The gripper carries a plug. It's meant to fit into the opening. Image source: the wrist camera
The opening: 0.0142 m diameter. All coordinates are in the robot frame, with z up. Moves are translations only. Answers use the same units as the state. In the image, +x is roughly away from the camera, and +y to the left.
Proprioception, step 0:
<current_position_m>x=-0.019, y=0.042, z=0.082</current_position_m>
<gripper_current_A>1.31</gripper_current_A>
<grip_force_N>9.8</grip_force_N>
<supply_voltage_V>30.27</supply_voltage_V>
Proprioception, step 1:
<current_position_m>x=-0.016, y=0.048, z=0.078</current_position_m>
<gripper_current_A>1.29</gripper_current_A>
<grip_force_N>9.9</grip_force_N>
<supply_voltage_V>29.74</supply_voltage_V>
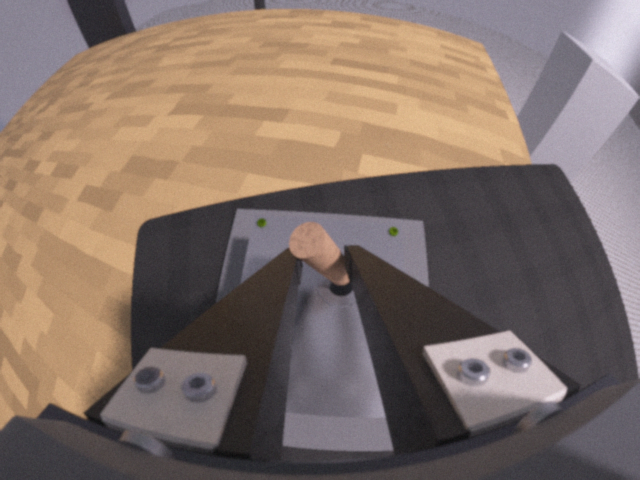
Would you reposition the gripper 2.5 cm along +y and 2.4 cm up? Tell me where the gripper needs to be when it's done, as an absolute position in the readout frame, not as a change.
x=-0.016, y=0.073, z=0.102
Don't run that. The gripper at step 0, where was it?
x=-0.019, y=0.042, z=0.082
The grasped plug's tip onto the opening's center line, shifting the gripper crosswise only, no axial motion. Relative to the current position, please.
x=-0.002, y=-0.001, z=0.000
